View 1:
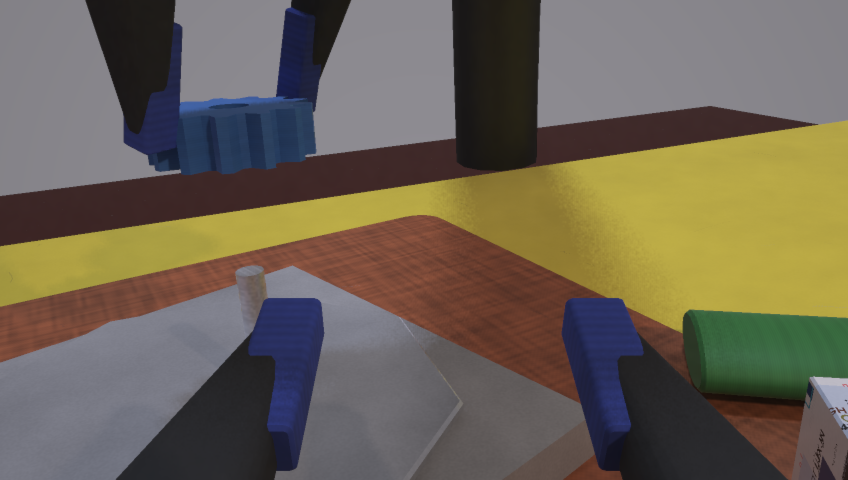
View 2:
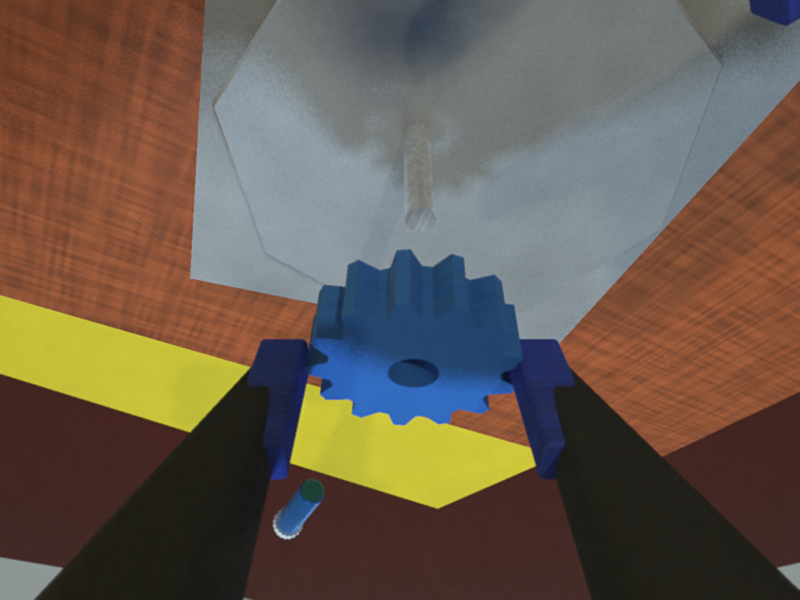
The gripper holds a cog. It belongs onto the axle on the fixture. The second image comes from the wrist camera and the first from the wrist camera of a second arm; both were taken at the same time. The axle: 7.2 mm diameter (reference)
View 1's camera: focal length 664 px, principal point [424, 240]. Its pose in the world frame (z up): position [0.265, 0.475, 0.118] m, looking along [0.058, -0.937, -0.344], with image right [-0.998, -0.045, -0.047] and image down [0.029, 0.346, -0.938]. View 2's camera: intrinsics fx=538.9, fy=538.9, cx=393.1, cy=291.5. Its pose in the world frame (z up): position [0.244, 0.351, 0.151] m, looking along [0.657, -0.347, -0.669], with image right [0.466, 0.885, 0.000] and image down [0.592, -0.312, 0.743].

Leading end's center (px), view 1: [235, 156]
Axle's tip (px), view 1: [249, 270]
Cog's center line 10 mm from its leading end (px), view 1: [230, 115]
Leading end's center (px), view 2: [413, 321]
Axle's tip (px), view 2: [420, 219]
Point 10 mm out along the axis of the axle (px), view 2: [421, 248]
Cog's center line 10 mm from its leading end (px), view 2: [413, 363]
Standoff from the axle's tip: 29.5 mm
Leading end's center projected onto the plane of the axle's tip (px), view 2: [410, 224]
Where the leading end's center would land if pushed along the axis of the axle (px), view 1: [251, 266]
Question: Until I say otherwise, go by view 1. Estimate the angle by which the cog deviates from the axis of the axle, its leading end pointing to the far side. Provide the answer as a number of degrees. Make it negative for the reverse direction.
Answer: -1
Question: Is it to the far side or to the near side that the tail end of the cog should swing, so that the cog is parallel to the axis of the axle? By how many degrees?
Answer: 1 degree to the near side
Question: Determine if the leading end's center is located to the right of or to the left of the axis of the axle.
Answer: Right
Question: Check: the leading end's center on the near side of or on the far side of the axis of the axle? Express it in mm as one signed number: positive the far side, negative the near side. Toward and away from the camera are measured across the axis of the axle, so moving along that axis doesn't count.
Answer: 2.6
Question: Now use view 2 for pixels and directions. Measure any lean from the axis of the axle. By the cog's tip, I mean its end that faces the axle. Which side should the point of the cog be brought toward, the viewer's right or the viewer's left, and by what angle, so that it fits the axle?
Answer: The viewer's left, 2°
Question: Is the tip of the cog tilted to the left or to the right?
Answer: The tip is tilted to the right.
